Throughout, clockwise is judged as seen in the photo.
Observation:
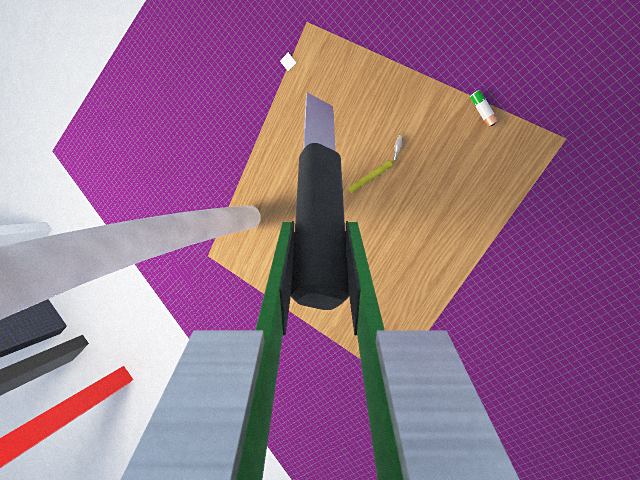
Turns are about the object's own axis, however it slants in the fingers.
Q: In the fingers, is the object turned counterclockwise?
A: No
